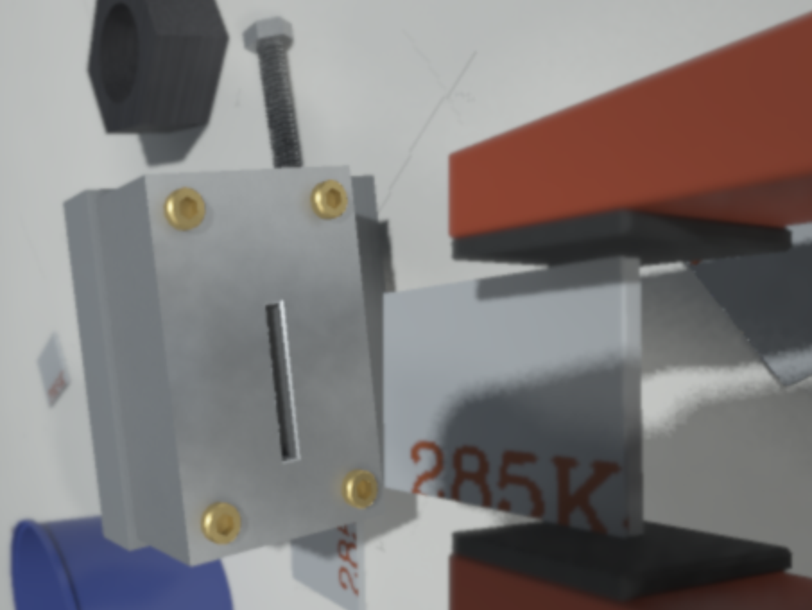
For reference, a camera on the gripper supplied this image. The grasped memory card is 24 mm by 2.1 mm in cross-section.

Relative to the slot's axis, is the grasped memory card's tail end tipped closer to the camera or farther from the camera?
Closer
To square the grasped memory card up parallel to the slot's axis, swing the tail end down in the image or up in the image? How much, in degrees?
1 degree down
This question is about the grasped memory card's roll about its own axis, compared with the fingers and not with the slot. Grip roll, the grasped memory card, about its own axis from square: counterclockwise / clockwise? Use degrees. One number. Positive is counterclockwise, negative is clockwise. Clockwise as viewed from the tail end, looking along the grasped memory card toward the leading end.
-1
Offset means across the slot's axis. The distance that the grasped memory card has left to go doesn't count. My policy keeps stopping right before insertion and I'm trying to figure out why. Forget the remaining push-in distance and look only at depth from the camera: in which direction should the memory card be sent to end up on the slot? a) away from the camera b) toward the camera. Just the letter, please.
a
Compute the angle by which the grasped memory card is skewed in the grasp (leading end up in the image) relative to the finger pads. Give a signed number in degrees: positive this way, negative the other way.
-1
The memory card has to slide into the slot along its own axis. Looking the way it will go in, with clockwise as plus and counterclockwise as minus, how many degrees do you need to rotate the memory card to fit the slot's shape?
-8°
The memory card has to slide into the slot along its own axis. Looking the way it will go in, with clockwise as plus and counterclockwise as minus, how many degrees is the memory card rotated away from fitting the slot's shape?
+8°
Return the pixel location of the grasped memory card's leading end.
(389, 390)
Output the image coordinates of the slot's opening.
(282, 382)
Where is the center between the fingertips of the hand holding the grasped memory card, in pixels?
(530, 393)
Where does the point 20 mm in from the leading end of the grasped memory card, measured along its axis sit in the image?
(520, 393)
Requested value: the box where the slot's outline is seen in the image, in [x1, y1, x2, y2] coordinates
[266, 302, 298, 461]
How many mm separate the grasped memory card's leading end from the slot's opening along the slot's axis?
26 mm
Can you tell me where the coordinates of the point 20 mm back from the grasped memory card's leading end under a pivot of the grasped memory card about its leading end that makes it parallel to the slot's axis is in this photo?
(533, 397)
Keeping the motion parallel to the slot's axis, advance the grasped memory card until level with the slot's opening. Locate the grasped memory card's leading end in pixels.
(270, 383)
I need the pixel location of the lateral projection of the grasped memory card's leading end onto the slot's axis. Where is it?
(403, 388)
